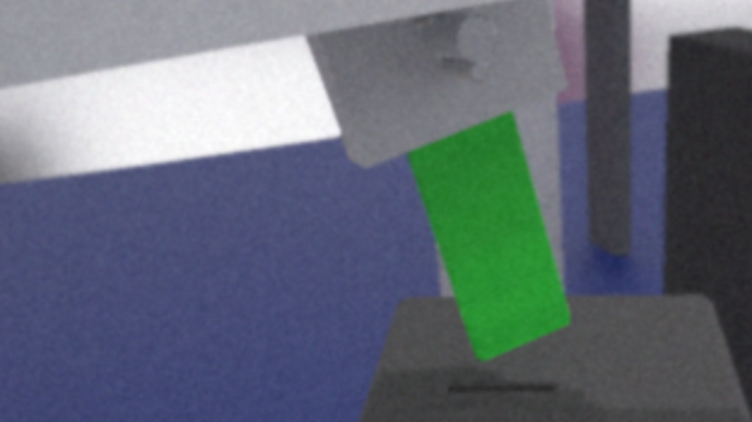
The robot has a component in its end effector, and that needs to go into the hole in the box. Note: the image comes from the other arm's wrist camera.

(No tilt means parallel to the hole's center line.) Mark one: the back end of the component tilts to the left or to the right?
left
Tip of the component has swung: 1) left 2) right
2
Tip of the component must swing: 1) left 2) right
1
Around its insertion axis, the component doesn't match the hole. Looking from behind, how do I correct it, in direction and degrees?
Clockwise by 23°
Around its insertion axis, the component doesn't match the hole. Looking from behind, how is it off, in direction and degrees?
Counter-clockwise by 23°
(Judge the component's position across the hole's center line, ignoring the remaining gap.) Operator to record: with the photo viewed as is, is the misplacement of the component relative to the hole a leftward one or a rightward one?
Rightward
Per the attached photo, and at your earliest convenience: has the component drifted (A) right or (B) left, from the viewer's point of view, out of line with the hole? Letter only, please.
A
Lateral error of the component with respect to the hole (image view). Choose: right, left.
Right
